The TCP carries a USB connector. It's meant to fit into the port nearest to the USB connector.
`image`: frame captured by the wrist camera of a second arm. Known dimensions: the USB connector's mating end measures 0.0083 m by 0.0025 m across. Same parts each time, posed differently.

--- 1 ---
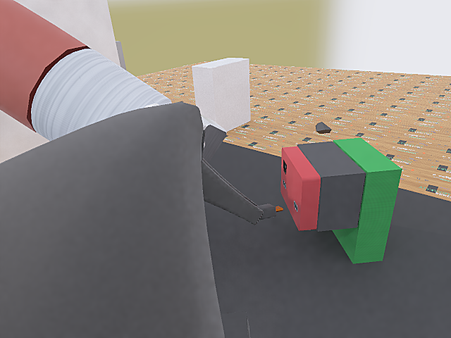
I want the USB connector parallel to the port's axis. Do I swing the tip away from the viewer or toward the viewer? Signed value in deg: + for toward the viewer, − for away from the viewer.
15
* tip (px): [280, 208]
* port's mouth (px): [295, 206]
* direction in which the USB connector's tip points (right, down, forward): [0.94, -0.14, 0.30]
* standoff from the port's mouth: 11.7 mm

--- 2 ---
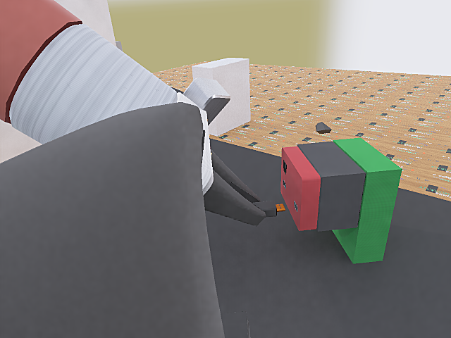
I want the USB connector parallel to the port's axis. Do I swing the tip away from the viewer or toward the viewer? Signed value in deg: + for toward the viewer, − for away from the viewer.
0
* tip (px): [284, 207]
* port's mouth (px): [295, 206]
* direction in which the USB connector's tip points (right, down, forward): [0.99, -0.09, 0.04]
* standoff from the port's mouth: 9.3 mm

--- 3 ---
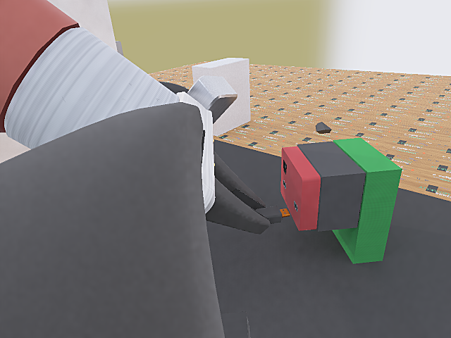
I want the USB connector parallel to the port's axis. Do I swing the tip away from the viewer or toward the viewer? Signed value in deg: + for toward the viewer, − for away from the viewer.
5
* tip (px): [288, 212]
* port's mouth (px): [295, 206]
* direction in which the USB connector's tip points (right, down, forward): [0.98, -0.14, 0.14]
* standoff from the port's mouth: 7.3 mm

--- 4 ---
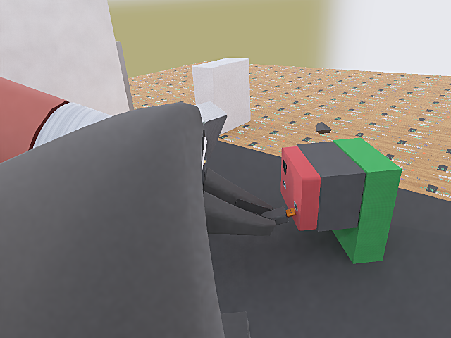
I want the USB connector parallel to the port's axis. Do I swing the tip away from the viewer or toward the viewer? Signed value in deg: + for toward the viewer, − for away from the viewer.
-15
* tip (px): [295, 211]
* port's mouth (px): [295, 206]
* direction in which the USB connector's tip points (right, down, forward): [0.93, -0.32, -0.19]
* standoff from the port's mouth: 0.8 mm
